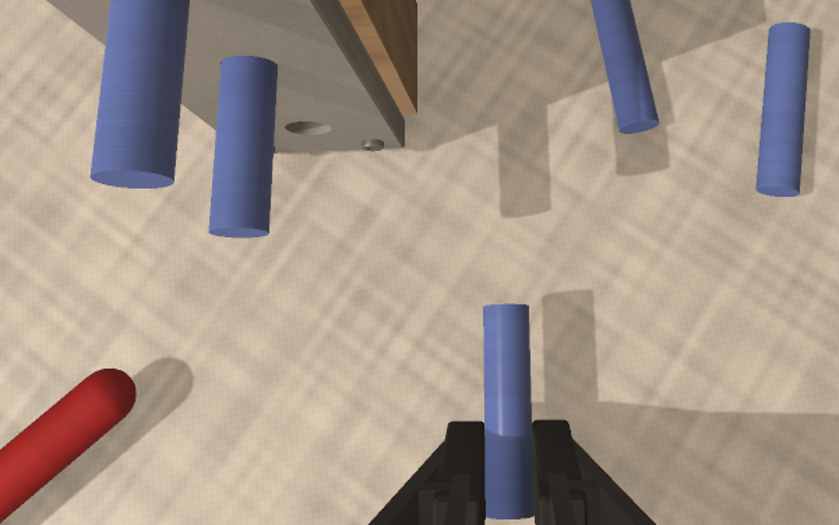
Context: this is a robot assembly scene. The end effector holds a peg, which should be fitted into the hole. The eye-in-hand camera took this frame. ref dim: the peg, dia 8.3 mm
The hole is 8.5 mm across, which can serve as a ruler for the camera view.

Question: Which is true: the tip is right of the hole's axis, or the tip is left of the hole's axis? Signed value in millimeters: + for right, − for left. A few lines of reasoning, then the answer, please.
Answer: Tip at (506, 306), hole at (308, 128)
Gap along the axis ≈ 33.0 mm
Pushed straight in, it lands at (501, 131)
Its miss has a component of 192.7 px right
Scale that way ≈ 5.3 px/mm
Offset = 192.7 / 5.3 = 36.4 mm
So: 36.4

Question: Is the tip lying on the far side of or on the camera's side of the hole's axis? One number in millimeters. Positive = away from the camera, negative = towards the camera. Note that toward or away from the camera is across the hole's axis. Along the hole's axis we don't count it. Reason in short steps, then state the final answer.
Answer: Tip at (506, 306), hole at (308, 128)
Gap along the axis ≈ 33.0 mm
Pushed straight in, it lands at (501, 131)
Its miss has a component of 2.2 px away from the camera
Scale that way ≈ 1.54 px/mm
Offset = 2.2 / 1.54 = 1.4 mm
So: 1.4

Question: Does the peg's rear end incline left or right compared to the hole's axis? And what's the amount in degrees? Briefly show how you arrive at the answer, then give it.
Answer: Tip at (506, 306)
30 mm back along its center line: (509, 484)
If it were straight, that would be at (511, 485)
The difference has a component of 1.7 px left
At about 5.82 px/mm, that's 1.7 / 5.82 = 0.3 mm
Its rear end leans asin(0.3 / 30) = 1° that way, so its tip points right
So: 1 deg left
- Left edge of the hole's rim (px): (285, 128)
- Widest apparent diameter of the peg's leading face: 45 px
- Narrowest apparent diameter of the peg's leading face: 4 px
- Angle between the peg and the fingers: 74 deg
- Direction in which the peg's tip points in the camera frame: [-0.01, -0.96, 0.29]
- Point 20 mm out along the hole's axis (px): (303, 234)
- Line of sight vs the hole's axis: 73 deg
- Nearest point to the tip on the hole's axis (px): (300, 308)
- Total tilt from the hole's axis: 1 deg
